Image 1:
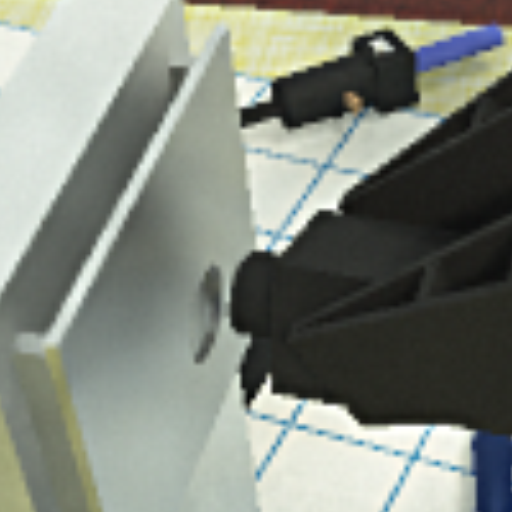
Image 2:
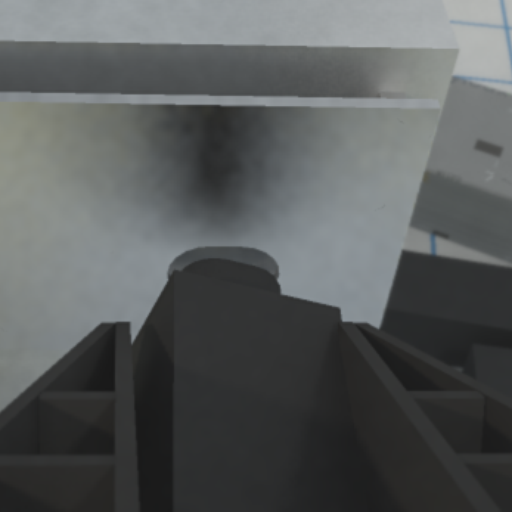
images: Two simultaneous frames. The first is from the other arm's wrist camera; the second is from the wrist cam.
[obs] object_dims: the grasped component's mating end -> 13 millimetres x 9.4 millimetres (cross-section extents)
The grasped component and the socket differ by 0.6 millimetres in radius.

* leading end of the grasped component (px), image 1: (244, 291)
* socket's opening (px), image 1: (207, 314)
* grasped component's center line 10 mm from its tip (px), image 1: (318, 303)
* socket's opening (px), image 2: (223, 274)
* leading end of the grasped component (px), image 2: (227, 285)
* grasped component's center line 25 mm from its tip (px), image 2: (235, 478)
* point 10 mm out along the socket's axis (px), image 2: (227, 338)
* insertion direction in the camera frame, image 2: [-0.01, -0.68, 0.73]
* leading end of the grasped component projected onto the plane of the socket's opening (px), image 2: (224, 248)
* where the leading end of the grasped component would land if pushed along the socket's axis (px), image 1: (201, 285)
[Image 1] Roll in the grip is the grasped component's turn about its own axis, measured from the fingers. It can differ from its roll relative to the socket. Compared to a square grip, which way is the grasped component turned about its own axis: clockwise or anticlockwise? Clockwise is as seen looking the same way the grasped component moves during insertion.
clockwise
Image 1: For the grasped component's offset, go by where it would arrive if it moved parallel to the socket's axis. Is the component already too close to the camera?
Yes
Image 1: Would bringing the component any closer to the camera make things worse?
Yes
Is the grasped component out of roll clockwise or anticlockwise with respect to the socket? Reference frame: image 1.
clockwise
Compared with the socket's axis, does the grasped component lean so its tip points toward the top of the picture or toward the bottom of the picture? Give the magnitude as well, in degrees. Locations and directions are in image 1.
up, 2.0 deg
